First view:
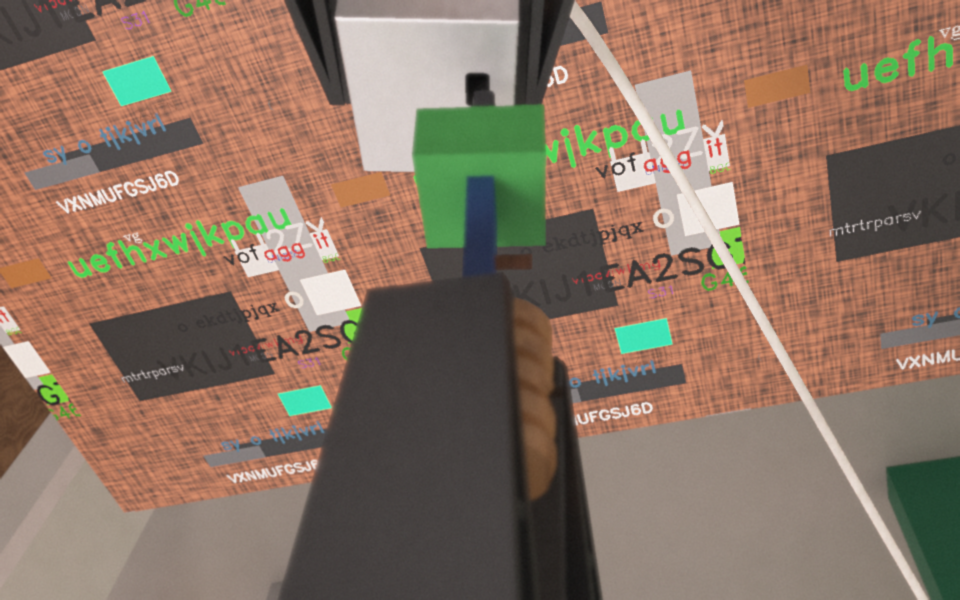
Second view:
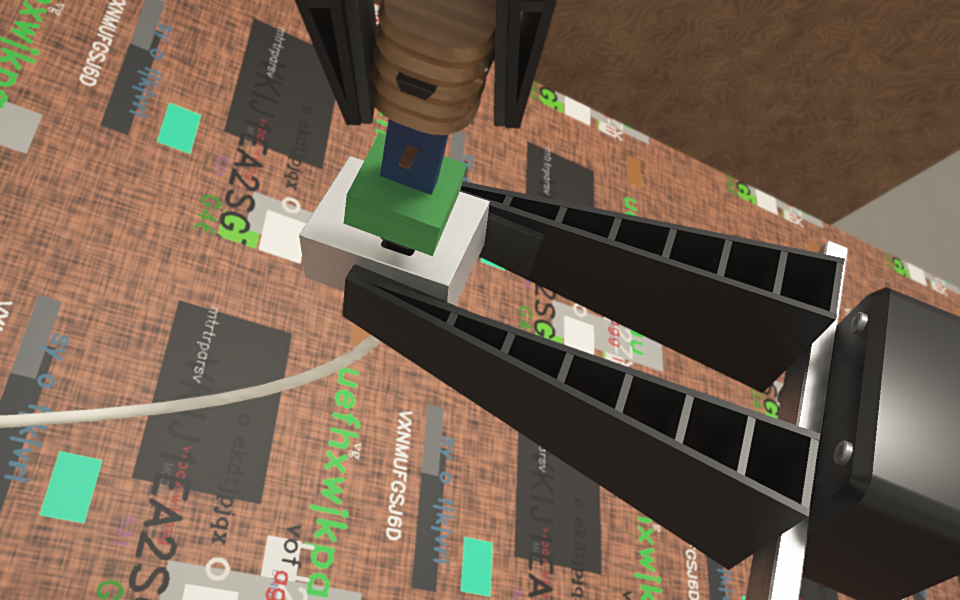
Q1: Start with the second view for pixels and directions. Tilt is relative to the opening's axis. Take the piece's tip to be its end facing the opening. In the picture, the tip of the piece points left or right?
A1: left
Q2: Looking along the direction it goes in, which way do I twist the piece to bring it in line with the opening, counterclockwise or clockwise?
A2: Twist it 3.5° clockwise.
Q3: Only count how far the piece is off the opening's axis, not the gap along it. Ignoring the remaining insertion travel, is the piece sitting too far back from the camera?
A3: No.
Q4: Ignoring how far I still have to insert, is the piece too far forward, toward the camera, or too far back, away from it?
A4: It's too far forward.
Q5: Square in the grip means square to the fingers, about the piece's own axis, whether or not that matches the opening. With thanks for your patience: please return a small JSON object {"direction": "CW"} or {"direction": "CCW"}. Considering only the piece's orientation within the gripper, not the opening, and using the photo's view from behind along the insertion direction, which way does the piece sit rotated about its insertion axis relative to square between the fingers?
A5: {"direction": "CW"}
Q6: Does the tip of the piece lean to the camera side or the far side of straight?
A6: It leans to the far side, by 3.2°.
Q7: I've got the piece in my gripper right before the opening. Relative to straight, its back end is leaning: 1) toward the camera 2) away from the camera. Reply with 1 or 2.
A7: 1
